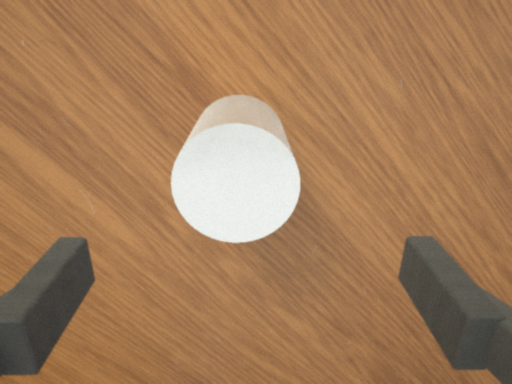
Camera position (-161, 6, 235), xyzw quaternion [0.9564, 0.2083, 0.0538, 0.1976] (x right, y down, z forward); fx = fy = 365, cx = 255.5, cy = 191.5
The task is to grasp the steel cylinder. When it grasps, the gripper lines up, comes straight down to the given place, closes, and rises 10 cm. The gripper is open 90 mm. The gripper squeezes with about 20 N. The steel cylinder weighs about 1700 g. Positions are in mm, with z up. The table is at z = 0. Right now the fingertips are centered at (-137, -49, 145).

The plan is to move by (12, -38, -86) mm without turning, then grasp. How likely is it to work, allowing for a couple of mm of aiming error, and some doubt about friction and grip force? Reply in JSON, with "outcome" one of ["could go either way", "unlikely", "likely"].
{"outcome": "unlikely"}

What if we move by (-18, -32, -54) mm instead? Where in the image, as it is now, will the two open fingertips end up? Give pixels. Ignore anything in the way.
(81, 232) and (282, 231)

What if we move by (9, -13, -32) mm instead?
(138, 247) and (370, 246)

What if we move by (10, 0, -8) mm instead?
(133, 256) and (417, 254)

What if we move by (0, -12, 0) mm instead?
(81, 289) and (379, 287)

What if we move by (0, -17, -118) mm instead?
(161, 169) and (310, 169)

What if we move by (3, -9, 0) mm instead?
(93, 287) and (391, 285)
